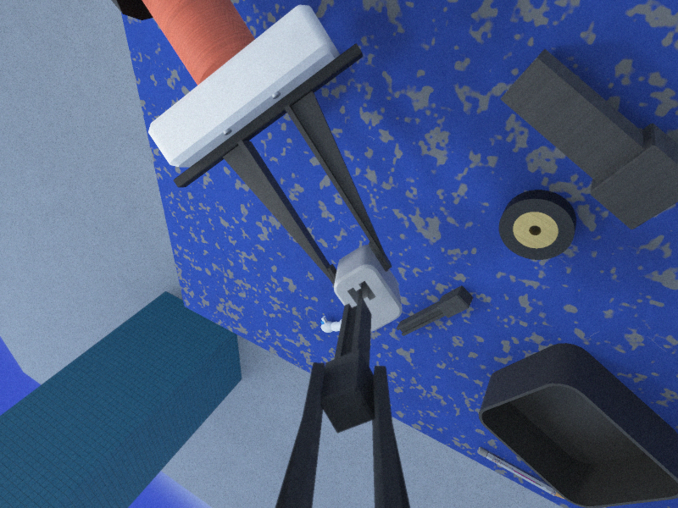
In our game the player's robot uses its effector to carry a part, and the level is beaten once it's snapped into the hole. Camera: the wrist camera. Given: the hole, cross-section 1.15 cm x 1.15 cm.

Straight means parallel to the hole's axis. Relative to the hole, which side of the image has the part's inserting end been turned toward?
Right
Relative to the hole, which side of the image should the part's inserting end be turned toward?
Left
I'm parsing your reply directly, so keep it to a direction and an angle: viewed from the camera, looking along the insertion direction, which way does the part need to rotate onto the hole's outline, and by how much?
counterclockwise 6°
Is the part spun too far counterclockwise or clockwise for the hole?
Clockwise
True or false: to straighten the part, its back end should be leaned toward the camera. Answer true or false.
false
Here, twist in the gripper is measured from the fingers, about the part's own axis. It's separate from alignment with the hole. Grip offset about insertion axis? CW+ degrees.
-29°
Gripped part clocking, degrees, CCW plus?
+29°
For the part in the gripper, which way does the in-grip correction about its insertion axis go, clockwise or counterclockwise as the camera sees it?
clockwise
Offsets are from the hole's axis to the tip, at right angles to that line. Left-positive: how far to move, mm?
-1.5 mm
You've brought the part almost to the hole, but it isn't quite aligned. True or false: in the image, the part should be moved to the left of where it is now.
False
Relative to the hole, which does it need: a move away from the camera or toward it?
away
